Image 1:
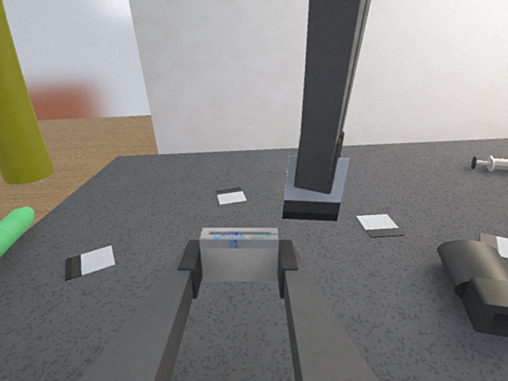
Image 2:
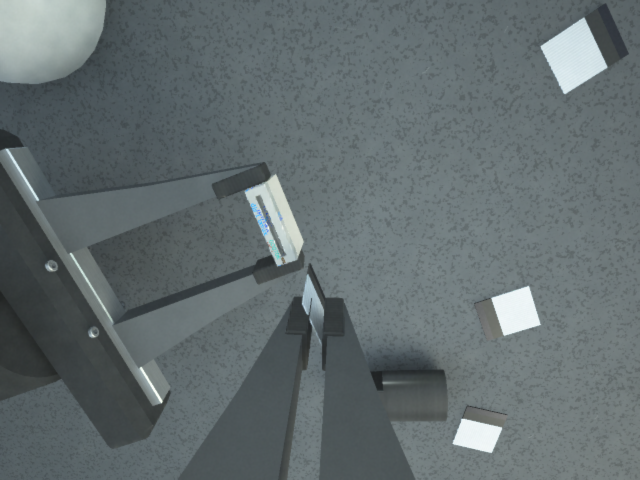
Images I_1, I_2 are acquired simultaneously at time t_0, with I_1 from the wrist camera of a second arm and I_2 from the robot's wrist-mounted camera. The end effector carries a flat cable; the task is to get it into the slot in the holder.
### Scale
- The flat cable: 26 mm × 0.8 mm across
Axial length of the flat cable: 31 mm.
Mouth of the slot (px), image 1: (239, 232)
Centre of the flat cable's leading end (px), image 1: (309, 219)
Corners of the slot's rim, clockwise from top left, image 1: (209, 231), (270, 231), (270, 234), (208, 234)
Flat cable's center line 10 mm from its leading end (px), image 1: (312, 200)
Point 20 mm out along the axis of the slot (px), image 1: (238, 192)
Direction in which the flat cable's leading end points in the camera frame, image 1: [-0.05, 0.90, 0.44]
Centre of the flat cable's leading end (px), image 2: (320, 289)
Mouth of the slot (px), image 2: (271, 226)
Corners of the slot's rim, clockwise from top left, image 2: (255, 196), (259, 195), (286, 255), (281, 257)
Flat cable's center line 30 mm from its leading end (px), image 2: (316, 331)
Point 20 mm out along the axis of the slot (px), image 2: (259, 243)
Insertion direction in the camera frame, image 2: [0.08, -0.33, 0.94]
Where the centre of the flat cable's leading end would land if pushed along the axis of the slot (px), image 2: (321, 288)
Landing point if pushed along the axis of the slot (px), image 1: (309, 221)
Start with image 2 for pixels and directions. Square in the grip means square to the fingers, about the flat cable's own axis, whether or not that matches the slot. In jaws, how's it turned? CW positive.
-22°
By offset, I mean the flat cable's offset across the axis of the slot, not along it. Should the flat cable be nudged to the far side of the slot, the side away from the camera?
No
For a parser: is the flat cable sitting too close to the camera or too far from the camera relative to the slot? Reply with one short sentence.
It is too far from the camera.
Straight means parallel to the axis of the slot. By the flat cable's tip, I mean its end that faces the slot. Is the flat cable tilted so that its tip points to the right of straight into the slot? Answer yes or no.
no
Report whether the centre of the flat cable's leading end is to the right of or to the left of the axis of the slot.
Right
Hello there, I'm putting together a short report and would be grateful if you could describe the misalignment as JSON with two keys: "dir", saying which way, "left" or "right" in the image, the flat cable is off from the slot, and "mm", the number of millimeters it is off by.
{"dir": "right", "mm": 28.4}
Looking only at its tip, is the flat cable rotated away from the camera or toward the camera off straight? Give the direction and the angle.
Toward the camera, 2°
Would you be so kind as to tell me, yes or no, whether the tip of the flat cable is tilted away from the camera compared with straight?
No
